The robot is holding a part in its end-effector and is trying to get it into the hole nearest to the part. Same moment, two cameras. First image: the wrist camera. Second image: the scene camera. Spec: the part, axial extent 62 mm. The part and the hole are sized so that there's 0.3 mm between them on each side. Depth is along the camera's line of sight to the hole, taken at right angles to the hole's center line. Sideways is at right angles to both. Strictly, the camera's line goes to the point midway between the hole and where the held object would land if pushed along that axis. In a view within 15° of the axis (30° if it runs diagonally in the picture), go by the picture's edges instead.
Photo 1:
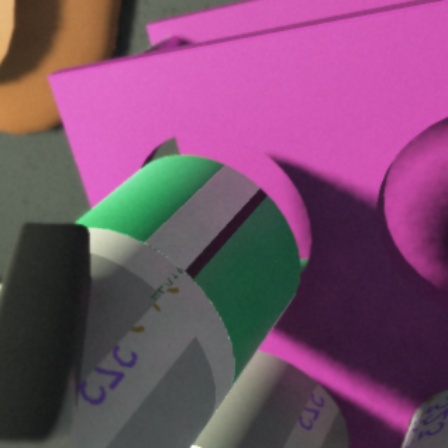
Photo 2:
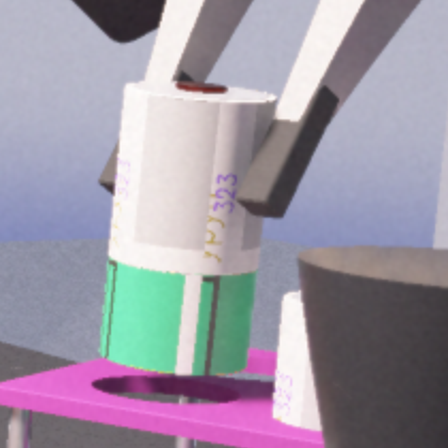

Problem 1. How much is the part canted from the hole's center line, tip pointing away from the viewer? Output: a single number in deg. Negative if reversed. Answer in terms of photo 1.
-3
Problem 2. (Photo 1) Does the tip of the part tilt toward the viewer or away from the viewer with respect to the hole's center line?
toward
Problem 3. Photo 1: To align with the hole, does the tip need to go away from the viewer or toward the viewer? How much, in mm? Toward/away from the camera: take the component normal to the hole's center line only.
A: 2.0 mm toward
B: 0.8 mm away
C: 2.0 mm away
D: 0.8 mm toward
B
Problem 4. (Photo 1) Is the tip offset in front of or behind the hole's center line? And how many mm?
in front, 0.8 mm
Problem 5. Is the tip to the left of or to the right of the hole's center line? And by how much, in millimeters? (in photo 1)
right, 1.2 mm
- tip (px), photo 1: (205, 244)
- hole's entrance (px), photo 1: (216, 222)
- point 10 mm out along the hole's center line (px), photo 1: (189, 251)
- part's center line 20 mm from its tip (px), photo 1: (140, 315)
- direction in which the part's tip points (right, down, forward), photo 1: [0.57, -0.53, 0.63]
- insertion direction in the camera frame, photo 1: [0.55, -0.50, 0.67]
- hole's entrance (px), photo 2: (165, 389)
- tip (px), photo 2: (172, 359)
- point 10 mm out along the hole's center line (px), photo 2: (169, 346)
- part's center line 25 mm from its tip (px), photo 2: (184, 251)
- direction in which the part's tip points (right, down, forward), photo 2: [-0.06, 0.97, 0.22]
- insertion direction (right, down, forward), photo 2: [-0.05, 0.98, 0.18]
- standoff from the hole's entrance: 6.8 mm
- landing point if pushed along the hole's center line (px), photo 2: (170, 389)
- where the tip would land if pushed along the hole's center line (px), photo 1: (223, 225)
